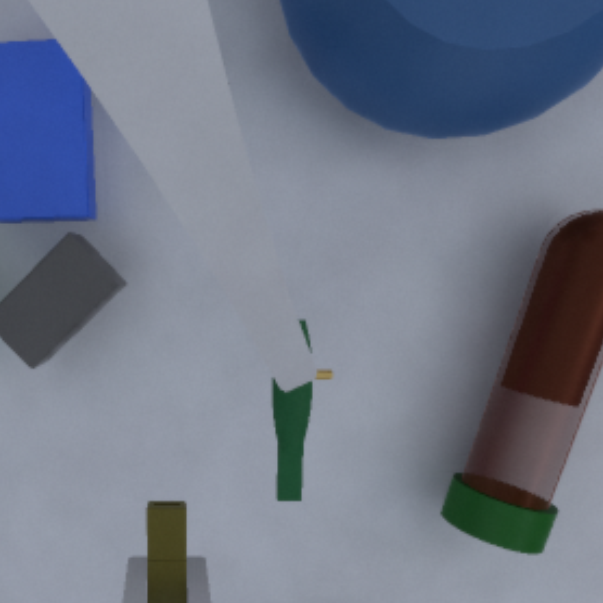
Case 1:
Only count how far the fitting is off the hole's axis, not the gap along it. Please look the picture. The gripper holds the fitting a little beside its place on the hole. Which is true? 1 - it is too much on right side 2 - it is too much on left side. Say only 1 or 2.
1
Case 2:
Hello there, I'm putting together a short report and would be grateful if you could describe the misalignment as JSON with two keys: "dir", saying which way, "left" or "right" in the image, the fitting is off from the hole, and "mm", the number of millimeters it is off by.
{"dir": "right", "mm": 24.5}
